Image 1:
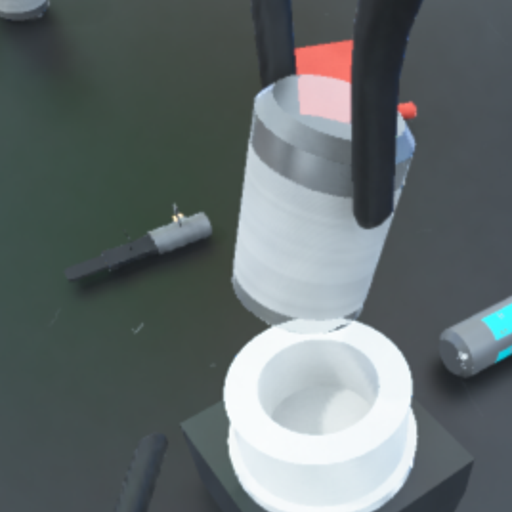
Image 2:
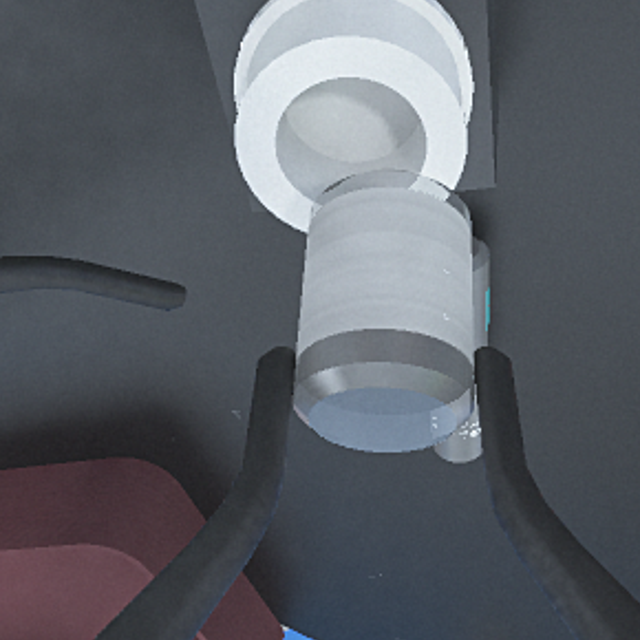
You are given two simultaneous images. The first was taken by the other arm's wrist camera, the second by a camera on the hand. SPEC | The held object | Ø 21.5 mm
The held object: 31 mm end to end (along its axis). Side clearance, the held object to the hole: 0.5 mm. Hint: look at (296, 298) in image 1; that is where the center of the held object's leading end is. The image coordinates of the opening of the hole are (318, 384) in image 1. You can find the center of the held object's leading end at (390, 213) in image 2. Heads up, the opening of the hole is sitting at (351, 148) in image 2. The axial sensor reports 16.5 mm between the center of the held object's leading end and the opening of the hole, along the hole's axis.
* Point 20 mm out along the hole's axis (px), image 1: (310, 304)
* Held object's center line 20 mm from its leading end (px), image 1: (322, 186)
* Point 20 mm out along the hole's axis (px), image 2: (347, 227)
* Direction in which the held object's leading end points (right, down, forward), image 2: [0.03, -0.86, 0.50]
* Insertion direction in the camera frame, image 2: [0.00, -0.69, 0.73]
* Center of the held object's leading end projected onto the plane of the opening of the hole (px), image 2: (389, 148)
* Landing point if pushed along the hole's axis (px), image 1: (304, 363)

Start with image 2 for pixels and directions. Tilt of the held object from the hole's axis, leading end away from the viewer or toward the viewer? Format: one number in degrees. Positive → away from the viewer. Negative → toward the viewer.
-16

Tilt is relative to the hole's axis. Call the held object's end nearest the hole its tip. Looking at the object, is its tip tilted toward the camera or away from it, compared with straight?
toward

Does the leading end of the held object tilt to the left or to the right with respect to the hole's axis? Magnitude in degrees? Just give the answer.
1° right
